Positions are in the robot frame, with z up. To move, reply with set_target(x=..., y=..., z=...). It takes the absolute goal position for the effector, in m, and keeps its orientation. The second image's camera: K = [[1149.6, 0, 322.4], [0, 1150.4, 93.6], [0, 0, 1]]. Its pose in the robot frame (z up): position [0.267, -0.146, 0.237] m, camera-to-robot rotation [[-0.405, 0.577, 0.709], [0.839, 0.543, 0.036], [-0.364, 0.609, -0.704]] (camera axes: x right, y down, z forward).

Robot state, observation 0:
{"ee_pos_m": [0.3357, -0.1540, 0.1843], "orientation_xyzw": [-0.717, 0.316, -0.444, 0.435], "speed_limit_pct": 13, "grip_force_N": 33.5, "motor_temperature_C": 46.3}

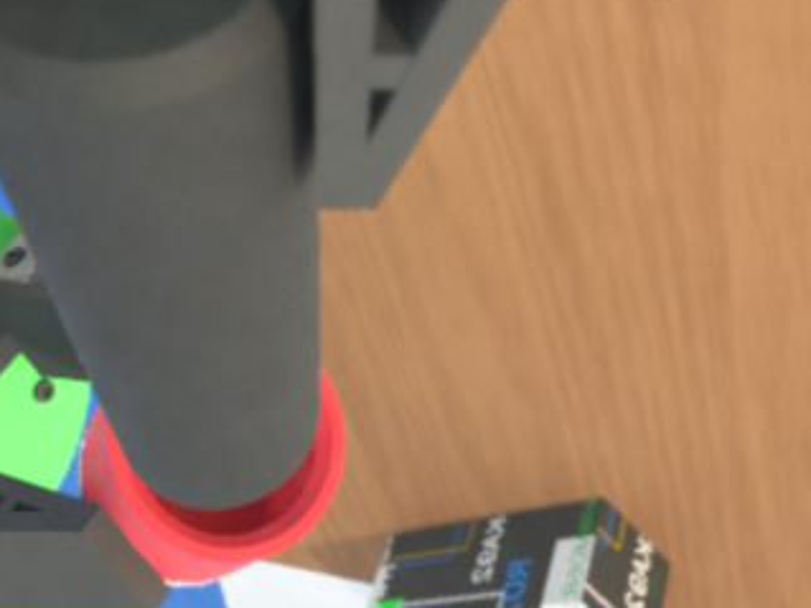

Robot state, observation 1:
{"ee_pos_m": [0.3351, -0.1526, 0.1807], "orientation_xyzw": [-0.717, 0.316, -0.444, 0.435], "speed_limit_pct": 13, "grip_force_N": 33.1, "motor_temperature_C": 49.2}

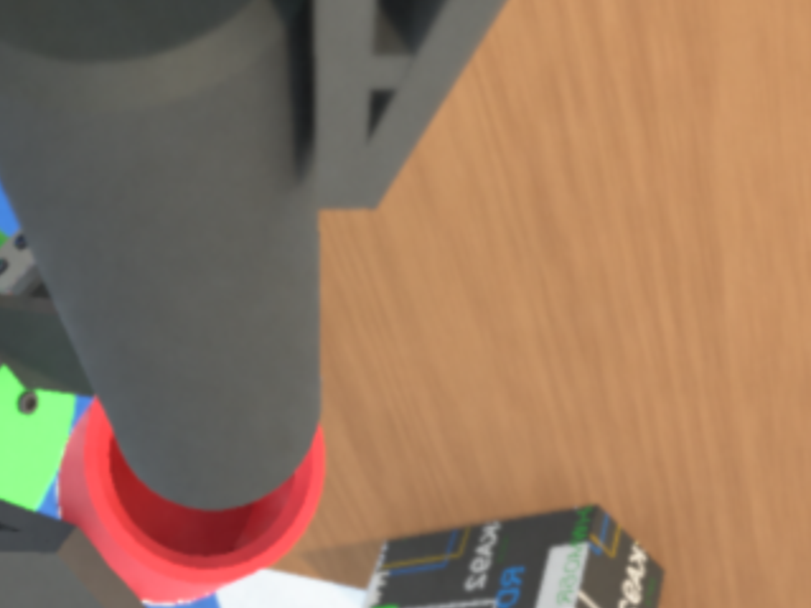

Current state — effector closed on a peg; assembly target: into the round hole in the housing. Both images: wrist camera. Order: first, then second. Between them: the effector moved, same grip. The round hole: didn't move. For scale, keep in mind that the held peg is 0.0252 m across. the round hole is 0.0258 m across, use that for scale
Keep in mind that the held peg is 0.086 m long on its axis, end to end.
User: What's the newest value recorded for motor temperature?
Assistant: 49.2 C
